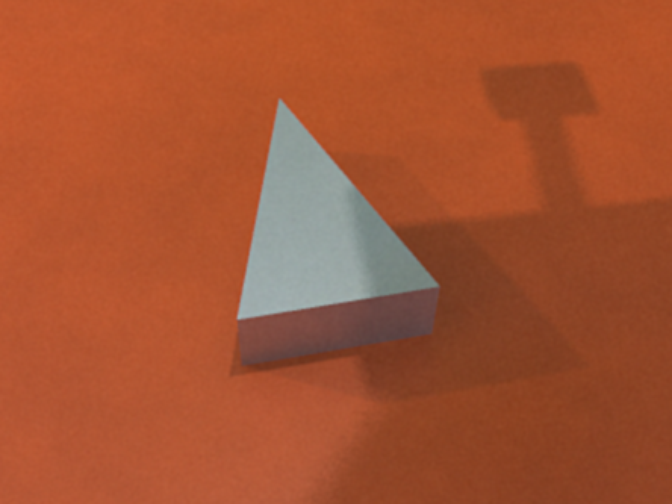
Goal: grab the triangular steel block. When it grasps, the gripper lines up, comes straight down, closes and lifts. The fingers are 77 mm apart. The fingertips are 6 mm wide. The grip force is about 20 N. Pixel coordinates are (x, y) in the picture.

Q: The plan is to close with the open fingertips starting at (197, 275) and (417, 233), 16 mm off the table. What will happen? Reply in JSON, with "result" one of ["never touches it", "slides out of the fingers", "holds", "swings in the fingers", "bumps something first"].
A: {"result": "holds"}
